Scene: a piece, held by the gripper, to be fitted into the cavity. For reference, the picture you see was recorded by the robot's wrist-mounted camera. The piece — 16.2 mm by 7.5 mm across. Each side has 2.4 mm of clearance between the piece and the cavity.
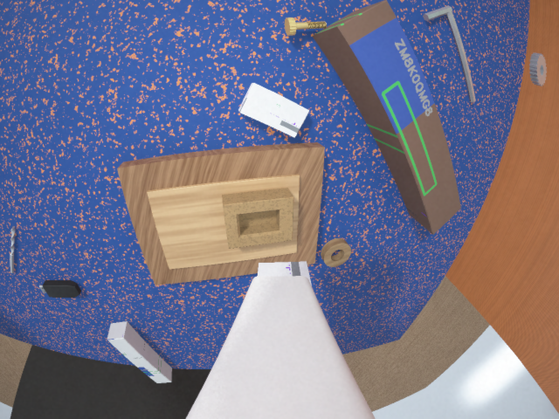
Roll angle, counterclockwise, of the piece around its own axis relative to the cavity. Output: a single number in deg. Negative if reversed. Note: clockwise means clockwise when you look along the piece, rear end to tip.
0
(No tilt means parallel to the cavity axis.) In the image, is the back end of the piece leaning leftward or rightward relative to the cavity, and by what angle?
Leftward, 10°
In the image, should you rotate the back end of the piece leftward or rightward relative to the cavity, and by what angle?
Rightward, 10°
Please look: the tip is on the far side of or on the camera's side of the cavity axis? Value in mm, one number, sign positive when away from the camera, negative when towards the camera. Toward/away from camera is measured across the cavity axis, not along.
-8
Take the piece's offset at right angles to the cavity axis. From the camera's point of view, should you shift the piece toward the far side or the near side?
The far side
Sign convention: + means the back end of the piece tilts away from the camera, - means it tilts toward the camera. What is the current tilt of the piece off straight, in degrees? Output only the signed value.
-13
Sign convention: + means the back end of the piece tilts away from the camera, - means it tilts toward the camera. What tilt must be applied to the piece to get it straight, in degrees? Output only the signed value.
+13
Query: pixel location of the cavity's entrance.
(260, 224)
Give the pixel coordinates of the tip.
(282, 270)
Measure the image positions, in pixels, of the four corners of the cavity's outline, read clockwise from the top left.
(238, 216), (280, 211), (280, 231), (240, 236)
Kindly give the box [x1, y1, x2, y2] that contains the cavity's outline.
[238, 211, 280, 236]
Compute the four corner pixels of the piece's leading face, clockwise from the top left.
(260, 263), (305, 261), (304, 277), (261, 279)
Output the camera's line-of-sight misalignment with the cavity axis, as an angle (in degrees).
33
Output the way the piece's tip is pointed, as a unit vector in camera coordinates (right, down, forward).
[-0.02, -0.32, 0.95]
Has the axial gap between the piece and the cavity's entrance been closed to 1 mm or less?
No
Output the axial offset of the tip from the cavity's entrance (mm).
45
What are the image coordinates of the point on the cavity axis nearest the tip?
(281, 287)
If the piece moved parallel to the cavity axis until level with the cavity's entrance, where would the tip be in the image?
(260, 209)
